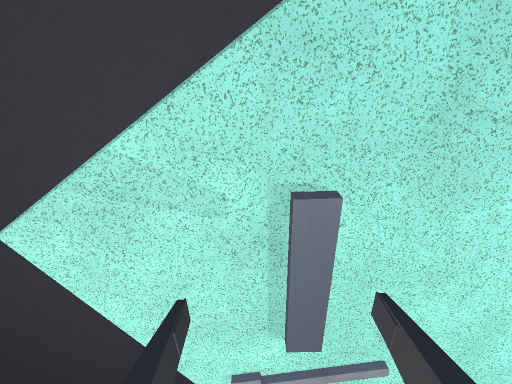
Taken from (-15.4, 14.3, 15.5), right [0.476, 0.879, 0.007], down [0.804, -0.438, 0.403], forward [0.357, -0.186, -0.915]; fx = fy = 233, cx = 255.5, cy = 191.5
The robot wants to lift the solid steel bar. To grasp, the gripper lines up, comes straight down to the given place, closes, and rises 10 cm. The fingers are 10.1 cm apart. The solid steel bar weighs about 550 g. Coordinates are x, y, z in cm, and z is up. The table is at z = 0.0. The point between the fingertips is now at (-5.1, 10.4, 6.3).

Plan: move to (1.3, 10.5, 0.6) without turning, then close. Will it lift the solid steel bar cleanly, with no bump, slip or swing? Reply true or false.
true

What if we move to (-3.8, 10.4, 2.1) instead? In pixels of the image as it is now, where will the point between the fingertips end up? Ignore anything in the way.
(282, 267)

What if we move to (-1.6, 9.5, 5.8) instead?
(291, 340)
